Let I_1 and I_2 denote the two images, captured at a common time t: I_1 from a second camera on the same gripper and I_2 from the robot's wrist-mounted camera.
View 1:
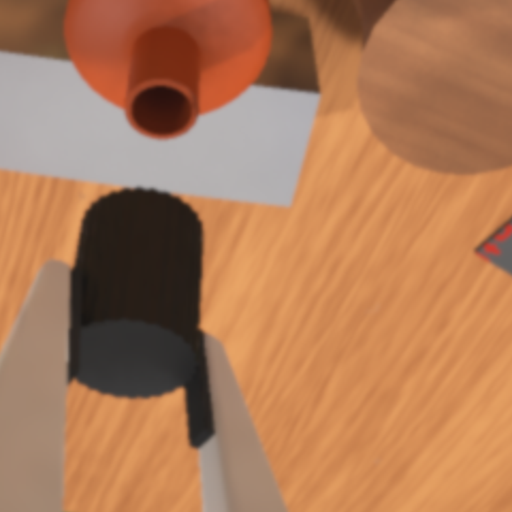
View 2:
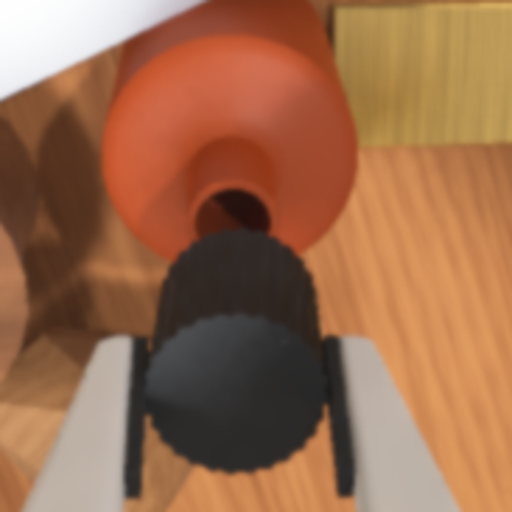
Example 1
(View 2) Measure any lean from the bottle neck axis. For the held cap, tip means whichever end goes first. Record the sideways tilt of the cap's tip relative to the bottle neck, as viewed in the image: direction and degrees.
Right, 2°

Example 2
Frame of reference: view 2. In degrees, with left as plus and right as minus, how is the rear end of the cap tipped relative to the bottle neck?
+2°

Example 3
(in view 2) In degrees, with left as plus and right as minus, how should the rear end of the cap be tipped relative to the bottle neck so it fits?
-2°

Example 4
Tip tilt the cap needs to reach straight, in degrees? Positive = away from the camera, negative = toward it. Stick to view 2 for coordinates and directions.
-4°

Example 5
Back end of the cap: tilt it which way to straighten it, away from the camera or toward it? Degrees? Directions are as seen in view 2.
Away from the camera, 4°

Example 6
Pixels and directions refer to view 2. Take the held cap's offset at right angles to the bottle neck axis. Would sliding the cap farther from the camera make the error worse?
No
